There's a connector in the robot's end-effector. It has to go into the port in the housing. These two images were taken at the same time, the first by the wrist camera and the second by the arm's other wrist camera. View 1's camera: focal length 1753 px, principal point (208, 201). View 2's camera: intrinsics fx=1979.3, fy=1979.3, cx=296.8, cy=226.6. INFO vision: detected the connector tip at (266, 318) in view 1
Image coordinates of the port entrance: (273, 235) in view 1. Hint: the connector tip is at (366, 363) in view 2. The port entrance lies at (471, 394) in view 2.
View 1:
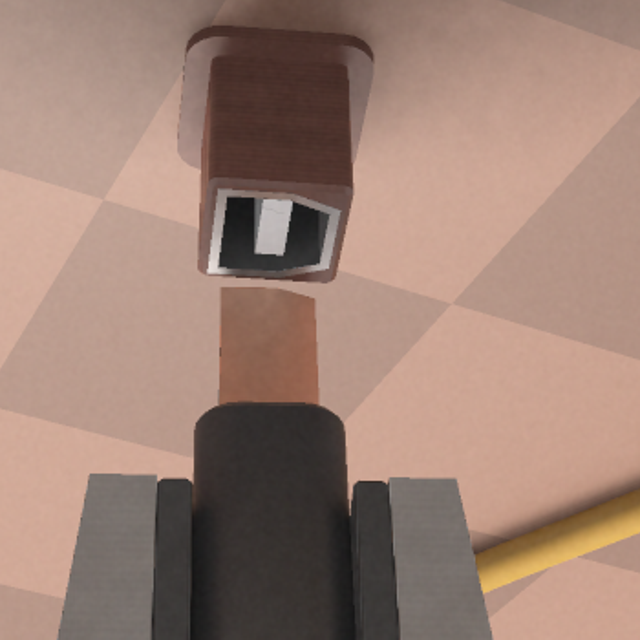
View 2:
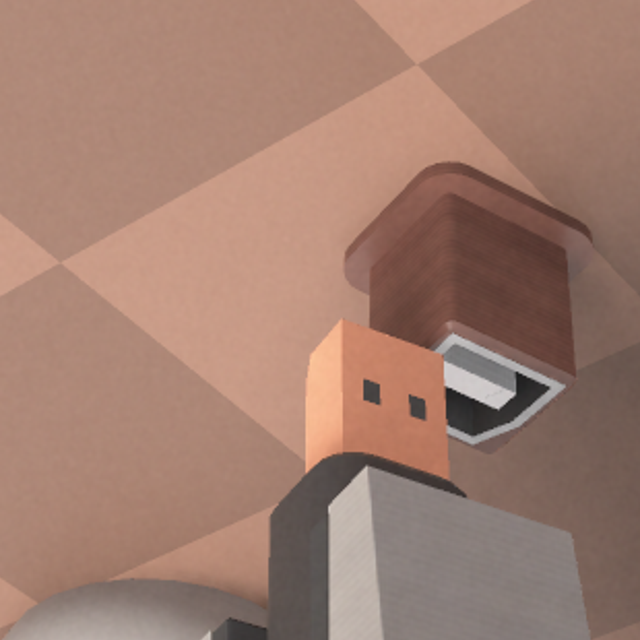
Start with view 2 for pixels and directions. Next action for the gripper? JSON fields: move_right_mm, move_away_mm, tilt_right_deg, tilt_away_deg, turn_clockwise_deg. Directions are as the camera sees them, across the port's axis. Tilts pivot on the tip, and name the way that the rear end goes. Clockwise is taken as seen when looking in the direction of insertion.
{"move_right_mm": 7.4, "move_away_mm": 4.7, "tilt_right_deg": -2, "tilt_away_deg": -2, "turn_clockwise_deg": 4}

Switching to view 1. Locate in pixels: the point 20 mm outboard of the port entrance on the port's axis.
(274, 463)

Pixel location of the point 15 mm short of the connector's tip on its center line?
(269, 479)

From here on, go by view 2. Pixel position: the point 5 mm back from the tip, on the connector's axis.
(367, 420)

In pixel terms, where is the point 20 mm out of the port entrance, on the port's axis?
(478, 633)

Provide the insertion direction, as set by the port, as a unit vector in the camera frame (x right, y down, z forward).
[0.04, -0.71, 0.70]

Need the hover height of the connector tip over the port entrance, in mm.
1

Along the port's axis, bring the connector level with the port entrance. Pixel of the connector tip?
(366, 350)

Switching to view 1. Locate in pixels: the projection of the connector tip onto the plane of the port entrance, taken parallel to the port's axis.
(266, 306)
